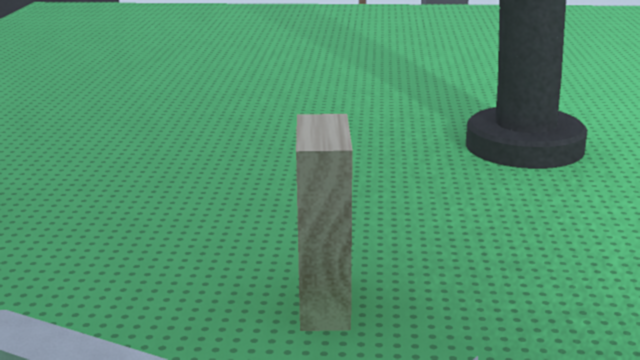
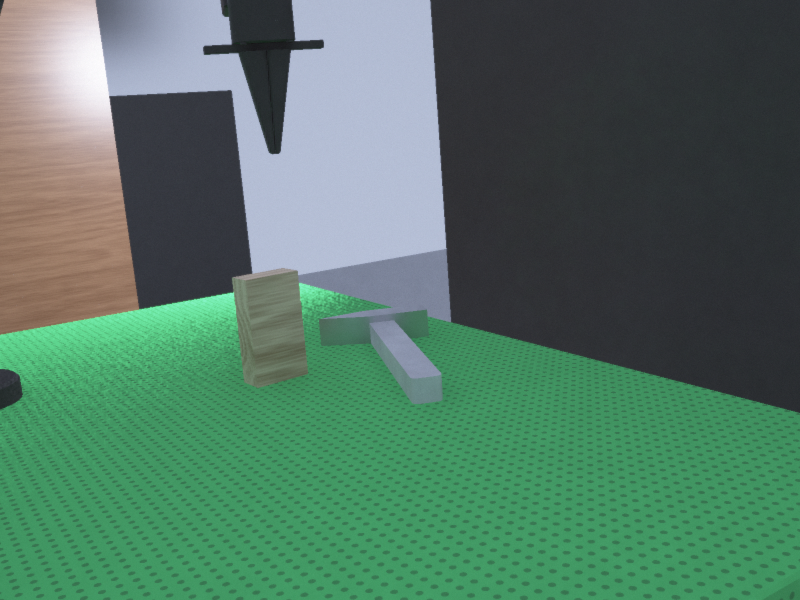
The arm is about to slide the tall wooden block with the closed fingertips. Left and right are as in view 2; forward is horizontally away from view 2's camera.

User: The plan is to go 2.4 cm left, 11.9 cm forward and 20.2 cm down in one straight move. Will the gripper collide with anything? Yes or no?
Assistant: Yes
